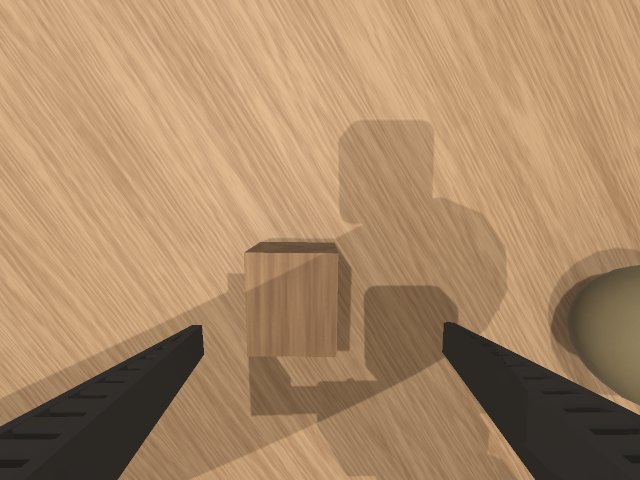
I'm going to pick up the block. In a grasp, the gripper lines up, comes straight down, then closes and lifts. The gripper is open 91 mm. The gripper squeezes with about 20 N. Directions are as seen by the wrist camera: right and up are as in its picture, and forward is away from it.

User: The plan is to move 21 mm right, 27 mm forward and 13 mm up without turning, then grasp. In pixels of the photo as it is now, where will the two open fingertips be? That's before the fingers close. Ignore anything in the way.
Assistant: (271, 291) and (460, 289)

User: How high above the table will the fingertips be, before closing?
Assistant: 9 mm

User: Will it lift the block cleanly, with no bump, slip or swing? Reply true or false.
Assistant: false
